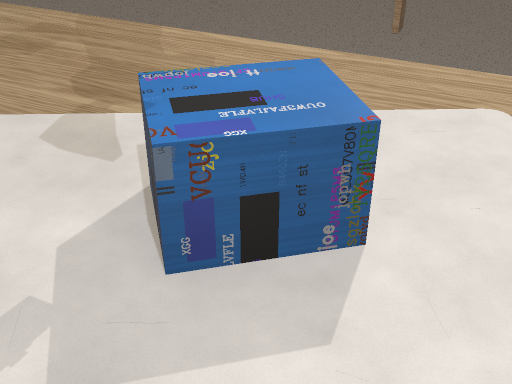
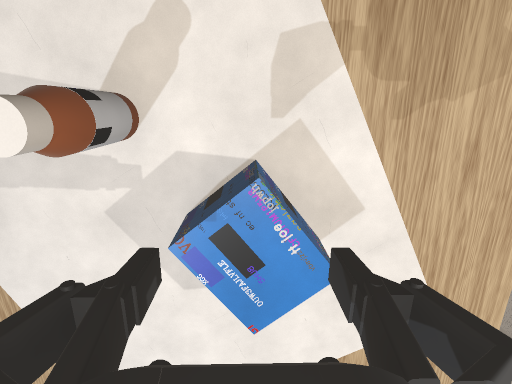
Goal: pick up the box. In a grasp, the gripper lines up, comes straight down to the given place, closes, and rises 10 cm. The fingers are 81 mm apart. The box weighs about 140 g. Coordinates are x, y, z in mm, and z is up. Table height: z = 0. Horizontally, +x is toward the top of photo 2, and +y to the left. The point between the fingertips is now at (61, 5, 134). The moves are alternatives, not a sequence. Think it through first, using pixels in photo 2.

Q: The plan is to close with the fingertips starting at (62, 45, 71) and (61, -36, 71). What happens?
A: Open fingertips: (187, 215) and (304, 215)
Their height above the table: 71 mm
Way in: clear.
Between the pads: nothing. They close 2 mm short of it.
Answer: The fingers miss it, and close on air.

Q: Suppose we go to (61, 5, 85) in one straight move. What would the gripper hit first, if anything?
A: Path of the gripper's tip: (245, 264) to (246, 224)
Height above the table: 134 mm to 85 mm
Nothing is in the way.
Answer: Nothing

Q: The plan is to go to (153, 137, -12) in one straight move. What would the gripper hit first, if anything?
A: Path of the gripper's tip: (245, 264) to (92, 83)
Height above the table: 134 mm to -12 mm
After 85 mm, a finger hits the bottle at (70, 154).
Answer: The bottle
